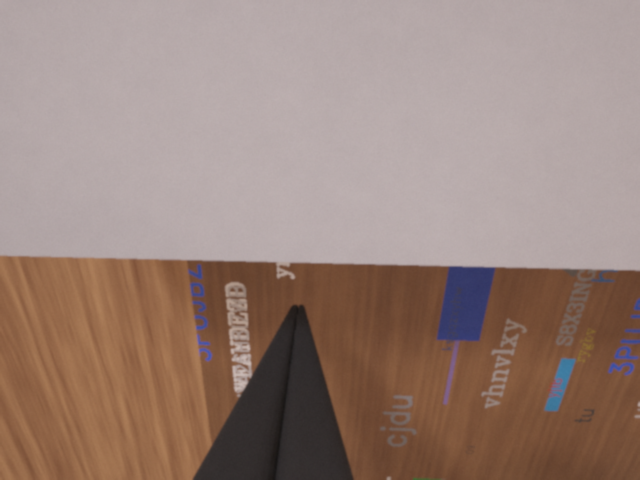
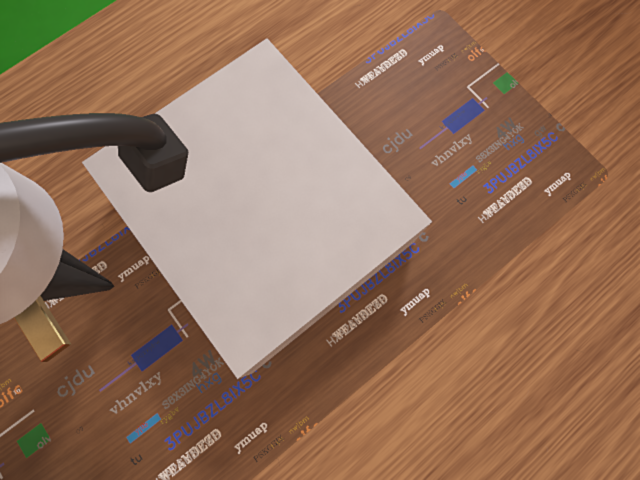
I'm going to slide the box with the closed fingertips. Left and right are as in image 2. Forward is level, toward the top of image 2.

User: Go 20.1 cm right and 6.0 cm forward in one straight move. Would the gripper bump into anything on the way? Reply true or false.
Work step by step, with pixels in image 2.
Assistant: Path of the gripper's tip: (110, 286) to (367, 213)
Height above the table: 1.1 cm to 1.1 cm
After 4.3 cm, a finger hits the box at (155, 262).
Answer: true
